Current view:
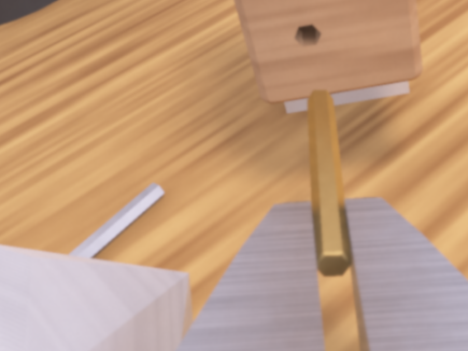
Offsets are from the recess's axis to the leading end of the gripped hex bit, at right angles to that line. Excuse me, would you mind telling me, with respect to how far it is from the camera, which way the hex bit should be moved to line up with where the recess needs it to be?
Nearer the camera
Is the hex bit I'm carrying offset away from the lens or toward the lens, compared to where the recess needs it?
It's offset away from the lens.
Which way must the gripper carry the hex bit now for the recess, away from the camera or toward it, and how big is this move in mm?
Toward the camera, 8.9 mm.
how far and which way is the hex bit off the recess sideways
1.3 mm right
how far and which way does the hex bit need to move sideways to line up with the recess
1.3 mm left
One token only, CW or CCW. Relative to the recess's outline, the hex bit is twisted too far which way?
CW
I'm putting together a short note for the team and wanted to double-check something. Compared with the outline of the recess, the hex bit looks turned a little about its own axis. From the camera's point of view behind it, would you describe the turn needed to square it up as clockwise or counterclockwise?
Counterclockwise
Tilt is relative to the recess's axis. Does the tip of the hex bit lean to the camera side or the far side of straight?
It leans to the far side, by 6.6°.
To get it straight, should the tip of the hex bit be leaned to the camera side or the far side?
Lean it 6.6° to the camera side.
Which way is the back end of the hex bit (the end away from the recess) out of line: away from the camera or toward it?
Toward it
